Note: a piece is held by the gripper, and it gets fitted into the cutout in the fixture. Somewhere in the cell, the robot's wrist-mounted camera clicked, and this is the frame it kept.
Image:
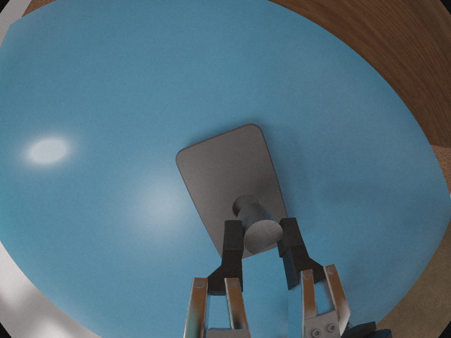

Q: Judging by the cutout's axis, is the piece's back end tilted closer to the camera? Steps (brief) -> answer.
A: Leading end at [253, 218]
30 mm back along its center line: [263, 236]
If it were straight, that would be at [261, 241]
The difference has a component of 3.5 px closer to the camera
At about 1.32 px/mm, that's 3.5 / 1.32 = 2.7 mm
Its back end leans asin(2.7 / 30) = 5° that way, so its leading end points farther from the camera
Final answer: Yes
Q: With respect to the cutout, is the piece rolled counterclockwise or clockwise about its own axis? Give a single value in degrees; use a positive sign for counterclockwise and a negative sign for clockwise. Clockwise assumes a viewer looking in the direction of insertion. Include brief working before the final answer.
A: Across its leading end, its midline runs from [239, 225] to [266, 210]
Matched to the cutout, that would run from [238, 223] to [267, 212]
So it's rolled about 9° counterclockwise
Final answer: 9
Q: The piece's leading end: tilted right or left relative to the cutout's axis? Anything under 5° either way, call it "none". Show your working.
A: Leading end at [253, 218]
30 mm back along its center line: [263, 236]
If it were straight, that would be at [261, 241]
The difference has a component of 3.2 px right
At about 1.73 px/mm, that's 3.2 / 1.73 = 1.8 mm
Its back end leans asin(1.8 / 30) = 3° that way, so its leading end points left
Final answer: none
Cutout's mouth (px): [247, 208]
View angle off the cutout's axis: 26°
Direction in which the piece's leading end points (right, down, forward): [-0.04, -0.09, 1.00]
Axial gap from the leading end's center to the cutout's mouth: 24.5 mm
